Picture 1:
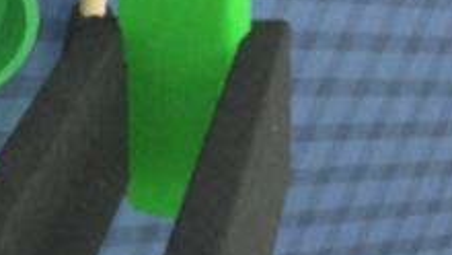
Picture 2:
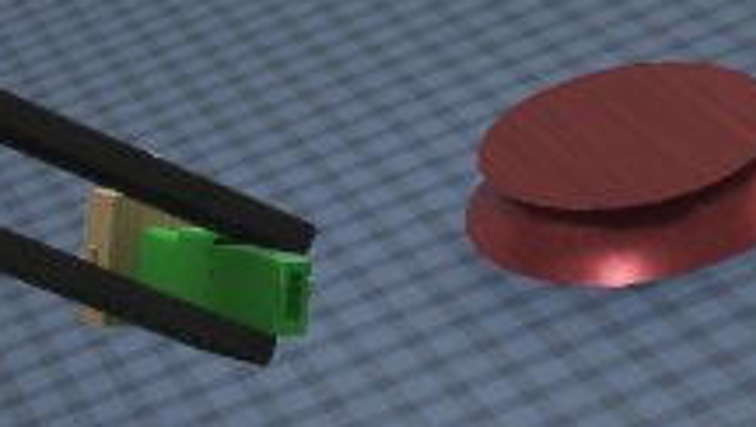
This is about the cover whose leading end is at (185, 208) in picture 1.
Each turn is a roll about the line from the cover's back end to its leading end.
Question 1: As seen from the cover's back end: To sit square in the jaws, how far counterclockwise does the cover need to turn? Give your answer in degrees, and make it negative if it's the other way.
+18
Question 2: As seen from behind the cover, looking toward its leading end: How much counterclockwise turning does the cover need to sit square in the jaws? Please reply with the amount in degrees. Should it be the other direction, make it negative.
+18
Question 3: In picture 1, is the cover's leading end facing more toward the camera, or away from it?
away
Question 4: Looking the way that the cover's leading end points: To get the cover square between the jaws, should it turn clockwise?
no
